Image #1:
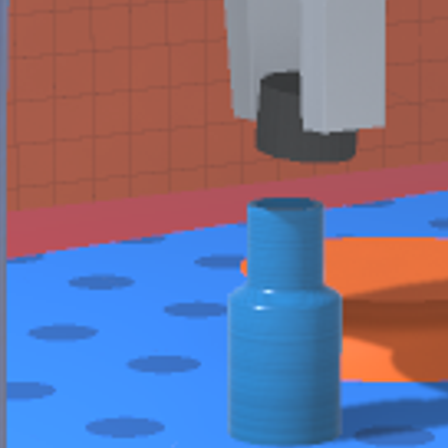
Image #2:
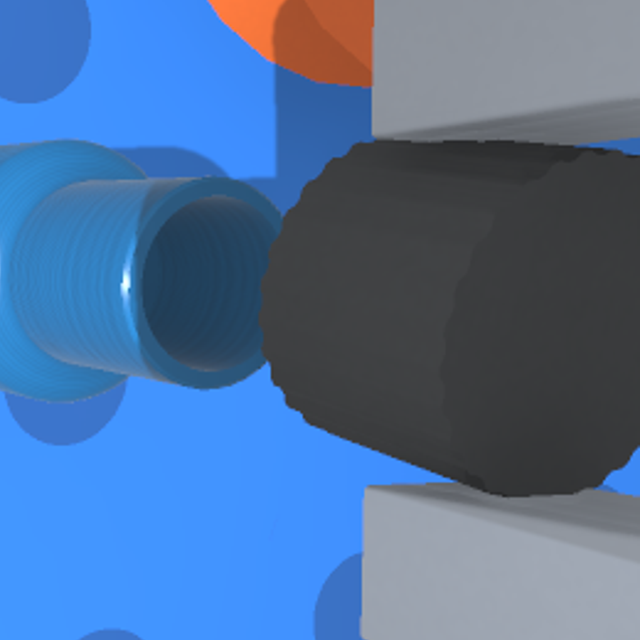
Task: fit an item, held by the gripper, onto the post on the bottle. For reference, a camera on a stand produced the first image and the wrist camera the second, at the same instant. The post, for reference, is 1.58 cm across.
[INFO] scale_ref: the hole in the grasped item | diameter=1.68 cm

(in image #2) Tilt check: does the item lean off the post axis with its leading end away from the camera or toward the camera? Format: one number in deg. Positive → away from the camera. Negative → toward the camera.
-3
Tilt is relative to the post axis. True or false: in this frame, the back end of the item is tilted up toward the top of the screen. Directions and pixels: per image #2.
False
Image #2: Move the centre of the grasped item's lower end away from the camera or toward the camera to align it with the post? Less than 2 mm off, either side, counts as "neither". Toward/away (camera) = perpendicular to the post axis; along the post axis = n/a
toward
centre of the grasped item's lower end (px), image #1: (305,149)
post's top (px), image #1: (285,203)
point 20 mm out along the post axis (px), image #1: (285,106)
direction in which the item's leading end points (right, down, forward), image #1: [-0.06, 0.94, 0.33]
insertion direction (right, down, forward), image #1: [0.02, 0.97, 0.24]
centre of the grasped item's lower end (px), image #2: (382,288)
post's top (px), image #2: (216,284)
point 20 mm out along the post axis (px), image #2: (444,302)
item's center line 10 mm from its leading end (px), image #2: (518,318)
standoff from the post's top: 10.7 mm
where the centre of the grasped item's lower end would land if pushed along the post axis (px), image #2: (268,279)
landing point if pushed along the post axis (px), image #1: (304,201)
